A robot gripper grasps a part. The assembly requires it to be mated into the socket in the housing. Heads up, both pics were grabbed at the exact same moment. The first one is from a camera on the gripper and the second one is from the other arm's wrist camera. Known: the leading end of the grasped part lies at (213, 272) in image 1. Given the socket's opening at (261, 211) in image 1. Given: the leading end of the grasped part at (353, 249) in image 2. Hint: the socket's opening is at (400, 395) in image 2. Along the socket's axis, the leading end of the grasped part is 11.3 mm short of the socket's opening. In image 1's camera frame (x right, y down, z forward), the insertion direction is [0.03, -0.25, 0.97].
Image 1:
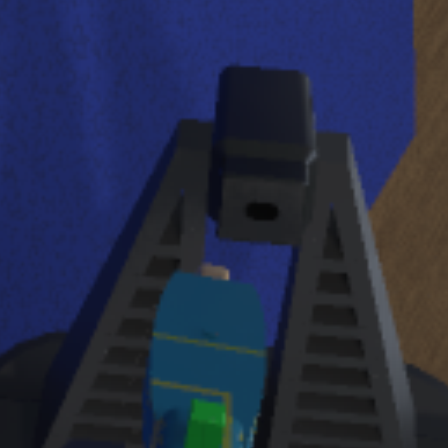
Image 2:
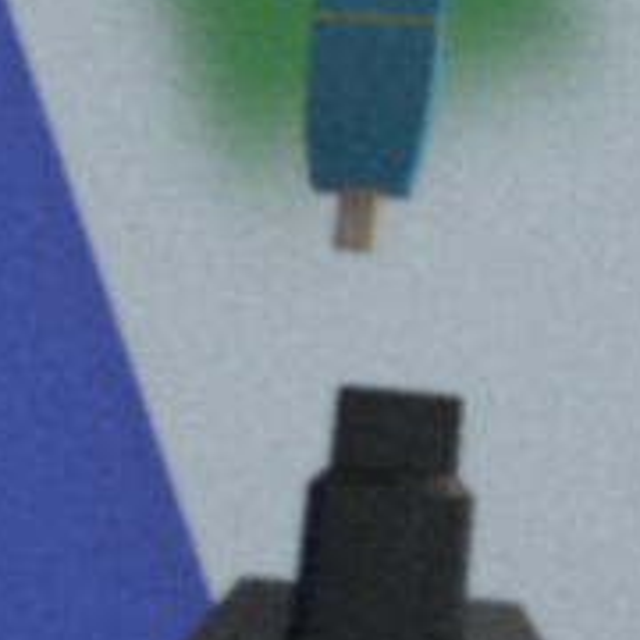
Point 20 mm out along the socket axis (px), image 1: (261, 292)
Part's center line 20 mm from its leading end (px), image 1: (204, 368)
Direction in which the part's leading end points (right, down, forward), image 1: [0.03, -0.25, 0.97]
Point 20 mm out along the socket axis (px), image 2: (423, 166)
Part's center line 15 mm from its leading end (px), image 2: (372, 82)
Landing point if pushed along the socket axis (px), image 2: (337, 384)
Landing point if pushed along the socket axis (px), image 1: (216, 228)

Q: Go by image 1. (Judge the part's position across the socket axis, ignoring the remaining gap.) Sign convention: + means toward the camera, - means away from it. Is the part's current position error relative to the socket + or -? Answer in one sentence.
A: The error is -.

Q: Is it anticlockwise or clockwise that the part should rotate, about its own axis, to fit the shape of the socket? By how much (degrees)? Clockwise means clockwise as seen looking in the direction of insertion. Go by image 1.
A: Can't tell exactly from this view: somewhere between 3 degrees clockwise and 26 degrees anticlockwise. I'd look again from closer, or from another side.
